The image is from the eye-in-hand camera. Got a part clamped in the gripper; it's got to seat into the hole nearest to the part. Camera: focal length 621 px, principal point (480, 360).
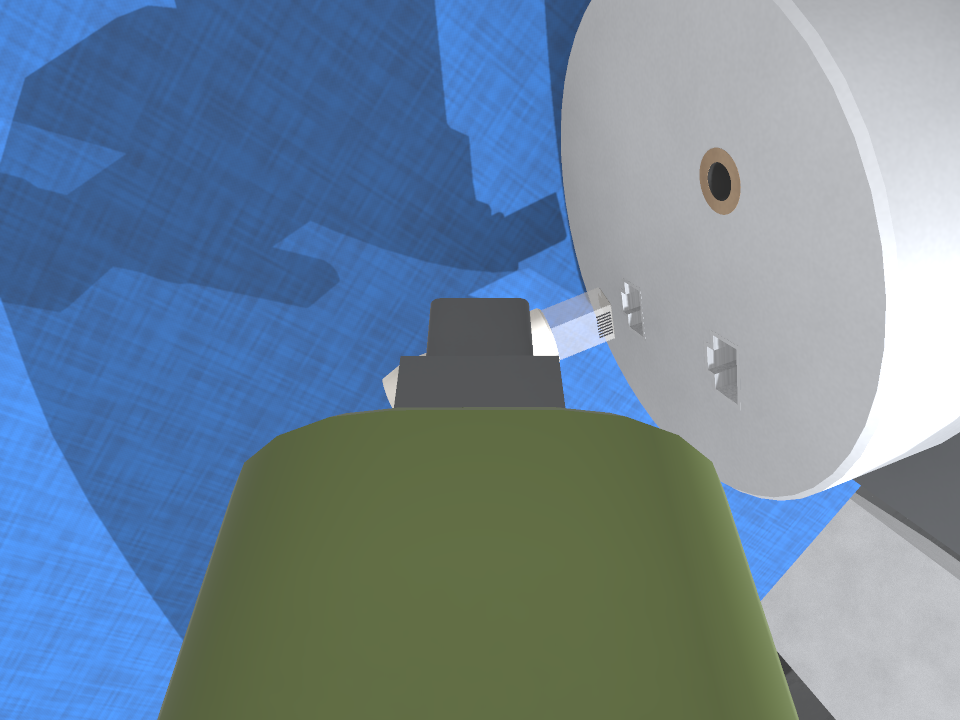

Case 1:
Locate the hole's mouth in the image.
(633, 309)
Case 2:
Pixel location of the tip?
(607, 312)
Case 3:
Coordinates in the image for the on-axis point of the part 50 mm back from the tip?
(412, 391)
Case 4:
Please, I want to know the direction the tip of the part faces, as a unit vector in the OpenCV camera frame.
[0.93, -0.37, 0.01]
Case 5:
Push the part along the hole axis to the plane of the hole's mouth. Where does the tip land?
(630, 305)
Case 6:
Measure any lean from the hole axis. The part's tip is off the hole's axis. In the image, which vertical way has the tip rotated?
Up
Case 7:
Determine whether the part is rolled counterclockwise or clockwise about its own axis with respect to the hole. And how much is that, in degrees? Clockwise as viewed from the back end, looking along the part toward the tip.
clockwise, 19 degrees
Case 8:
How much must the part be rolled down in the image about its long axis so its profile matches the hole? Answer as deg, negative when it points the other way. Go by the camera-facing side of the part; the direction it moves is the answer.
-19
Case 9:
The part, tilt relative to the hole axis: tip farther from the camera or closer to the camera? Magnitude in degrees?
closer, 8 degrees
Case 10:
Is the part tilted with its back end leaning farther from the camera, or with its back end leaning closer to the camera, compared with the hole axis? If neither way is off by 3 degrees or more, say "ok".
farther
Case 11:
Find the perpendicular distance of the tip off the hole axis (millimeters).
1.6 mm
